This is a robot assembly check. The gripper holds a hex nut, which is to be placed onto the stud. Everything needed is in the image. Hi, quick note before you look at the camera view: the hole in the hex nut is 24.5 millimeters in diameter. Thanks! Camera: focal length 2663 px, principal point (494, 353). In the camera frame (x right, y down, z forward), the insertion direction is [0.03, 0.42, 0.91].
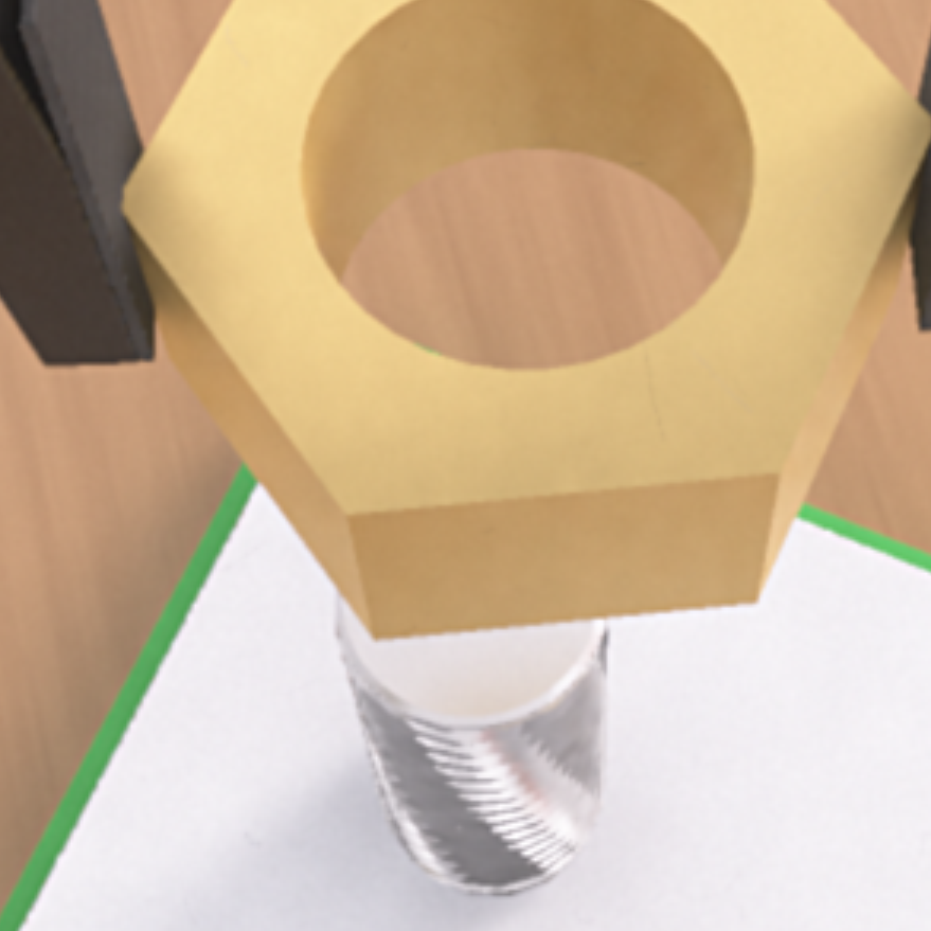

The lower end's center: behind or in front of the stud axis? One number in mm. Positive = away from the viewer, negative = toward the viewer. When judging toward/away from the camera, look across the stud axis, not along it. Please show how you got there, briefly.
Lower end at (533, 325), stud at (470, 592)
Gap along the axis ≈ 65.8 mm
Pushed straight on, it lands at (546, 663)
Its miss has a component of 76.6 px toward the viewer
Scale that way ≈ 11.36 px/mm
Offset = 76.6 / 11.36 = 6.7 mm
Answer: -6.7
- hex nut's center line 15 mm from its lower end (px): (529, 209)
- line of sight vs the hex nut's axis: 25 degrees
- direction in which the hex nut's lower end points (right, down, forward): [0.03, 0.42, 0.91]
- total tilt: 0 degrees
